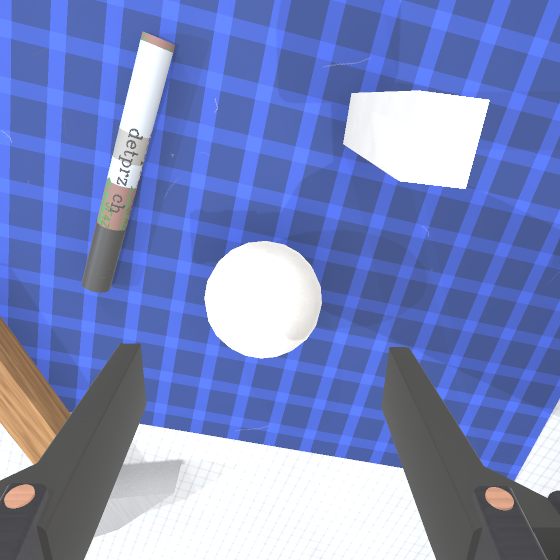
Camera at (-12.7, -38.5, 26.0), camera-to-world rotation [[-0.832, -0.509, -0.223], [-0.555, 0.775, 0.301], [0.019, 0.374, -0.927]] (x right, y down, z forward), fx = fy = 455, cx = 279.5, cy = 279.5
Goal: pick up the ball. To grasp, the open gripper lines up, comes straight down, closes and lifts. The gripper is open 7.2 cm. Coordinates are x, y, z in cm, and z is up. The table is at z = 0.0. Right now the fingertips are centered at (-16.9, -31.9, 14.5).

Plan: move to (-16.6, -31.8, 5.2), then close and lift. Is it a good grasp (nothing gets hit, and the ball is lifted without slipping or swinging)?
No.
